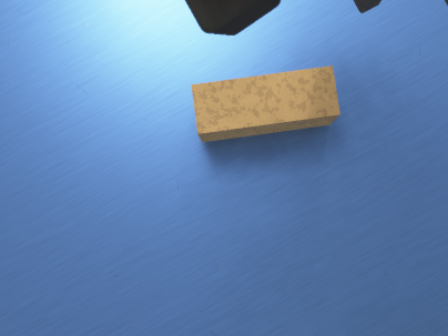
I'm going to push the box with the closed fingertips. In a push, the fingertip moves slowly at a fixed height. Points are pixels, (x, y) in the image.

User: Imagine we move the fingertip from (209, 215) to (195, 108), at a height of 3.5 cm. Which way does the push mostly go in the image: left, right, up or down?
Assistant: up

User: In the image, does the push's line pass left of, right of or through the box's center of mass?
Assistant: Left of it

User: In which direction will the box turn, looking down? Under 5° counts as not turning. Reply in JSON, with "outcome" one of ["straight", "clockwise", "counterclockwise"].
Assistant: {"outcome": "clockwise"}
